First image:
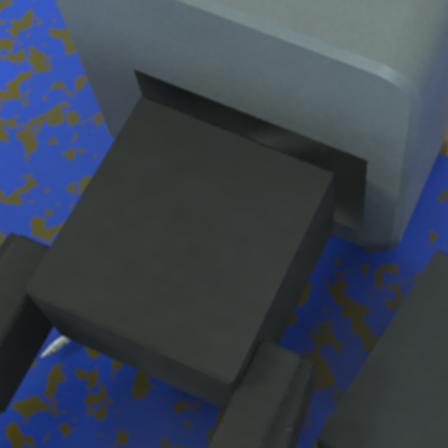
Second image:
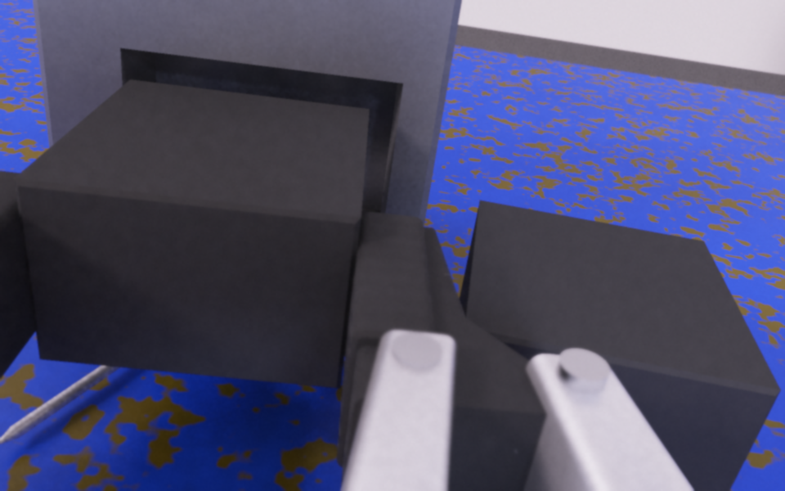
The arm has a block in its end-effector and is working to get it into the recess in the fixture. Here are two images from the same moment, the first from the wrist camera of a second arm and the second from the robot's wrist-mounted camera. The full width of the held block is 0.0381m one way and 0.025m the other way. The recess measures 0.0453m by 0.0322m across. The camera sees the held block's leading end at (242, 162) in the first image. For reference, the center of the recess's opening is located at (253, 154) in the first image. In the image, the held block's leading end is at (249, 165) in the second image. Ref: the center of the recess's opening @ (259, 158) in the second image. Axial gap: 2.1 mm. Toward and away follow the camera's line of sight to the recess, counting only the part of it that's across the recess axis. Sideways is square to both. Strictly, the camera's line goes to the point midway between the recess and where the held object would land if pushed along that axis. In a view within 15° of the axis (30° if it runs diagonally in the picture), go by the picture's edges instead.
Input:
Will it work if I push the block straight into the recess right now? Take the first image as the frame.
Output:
Yes. It's lined up and straight, so push it straight in.
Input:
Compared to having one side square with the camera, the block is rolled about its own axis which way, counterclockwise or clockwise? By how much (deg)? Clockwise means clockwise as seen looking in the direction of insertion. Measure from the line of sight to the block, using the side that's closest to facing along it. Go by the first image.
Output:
counterclockwise, 16°
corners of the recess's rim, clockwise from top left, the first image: (133, 68), (367, 160), (362, 231), (159, 149)
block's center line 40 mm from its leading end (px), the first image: (139, 355)
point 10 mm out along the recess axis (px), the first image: (230, 199)
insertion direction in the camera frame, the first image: [0.40, -0.81, 0.44]
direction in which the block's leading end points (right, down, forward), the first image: [0.40, -0.81, 0.43]
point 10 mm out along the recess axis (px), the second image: (250, 182)
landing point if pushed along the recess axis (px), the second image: (251, 160)
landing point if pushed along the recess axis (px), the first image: (247, 153)
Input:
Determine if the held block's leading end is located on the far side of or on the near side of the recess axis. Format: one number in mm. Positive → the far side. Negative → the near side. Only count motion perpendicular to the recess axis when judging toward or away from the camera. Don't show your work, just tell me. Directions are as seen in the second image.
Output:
1
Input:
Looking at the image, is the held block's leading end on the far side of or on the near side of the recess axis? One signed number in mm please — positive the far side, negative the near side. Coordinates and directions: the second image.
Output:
1
